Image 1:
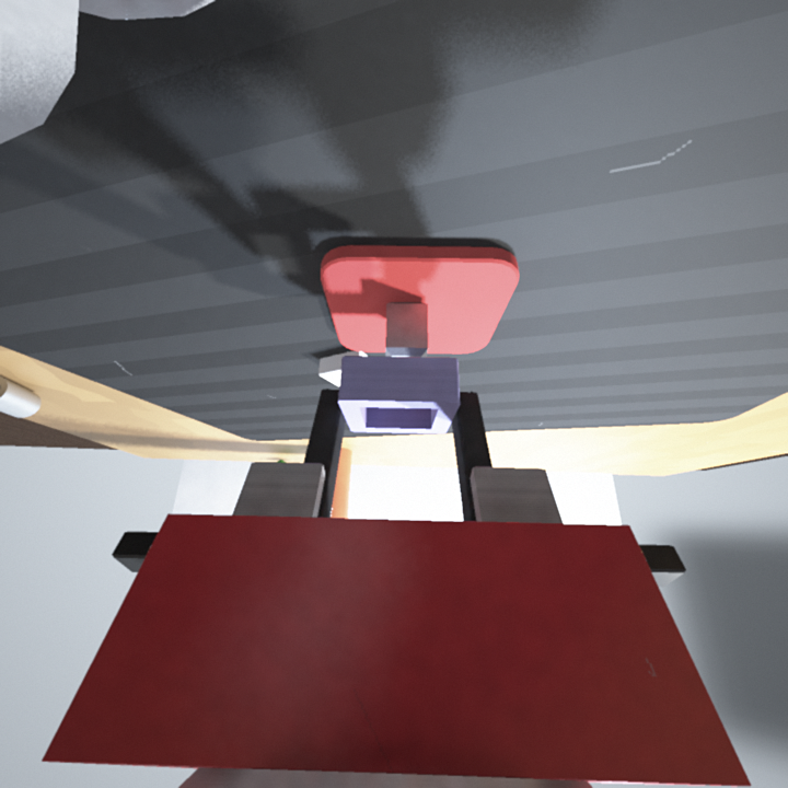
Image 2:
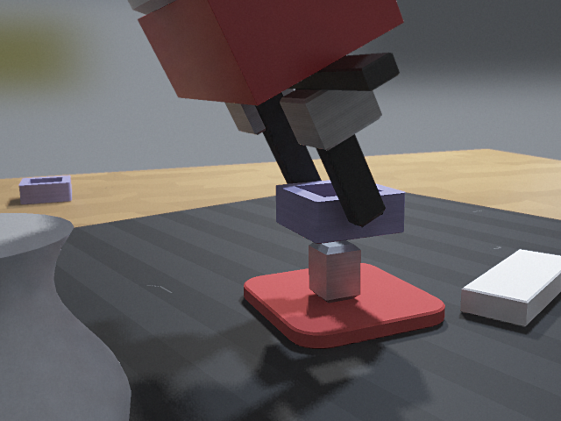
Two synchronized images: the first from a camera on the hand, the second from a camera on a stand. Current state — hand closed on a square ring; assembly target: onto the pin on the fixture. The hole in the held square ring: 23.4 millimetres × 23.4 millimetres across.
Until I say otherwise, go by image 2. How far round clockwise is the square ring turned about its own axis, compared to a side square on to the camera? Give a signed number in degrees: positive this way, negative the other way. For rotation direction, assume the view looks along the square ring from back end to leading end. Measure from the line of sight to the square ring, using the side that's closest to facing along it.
-29
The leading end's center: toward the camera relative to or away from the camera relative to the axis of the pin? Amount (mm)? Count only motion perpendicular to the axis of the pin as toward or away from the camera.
Toward, 1.9 mm
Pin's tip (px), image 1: [406, 362]
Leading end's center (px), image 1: [399, 379]
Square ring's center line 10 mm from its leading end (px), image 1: [398, 407]
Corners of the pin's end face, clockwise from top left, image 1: [391, 355], [421, 356], [420, 368], [391, 368]
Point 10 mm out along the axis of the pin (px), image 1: [405, 389]
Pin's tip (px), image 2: [334, 242]
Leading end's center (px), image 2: [337, 227]
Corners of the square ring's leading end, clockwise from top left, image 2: [274, 222], [354, 212], [405, 232], [316, 244]
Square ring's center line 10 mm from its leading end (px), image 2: [337, 199]
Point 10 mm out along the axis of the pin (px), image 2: [334, 215]
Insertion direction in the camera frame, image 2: [0.02, 0.98, 0.21]
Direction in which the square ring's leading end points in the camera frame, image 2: [0.01, 0.98, 0.22]
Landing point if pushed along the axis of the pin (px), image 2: [337, 243]
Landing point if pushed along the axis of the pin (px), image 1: [399, 362]
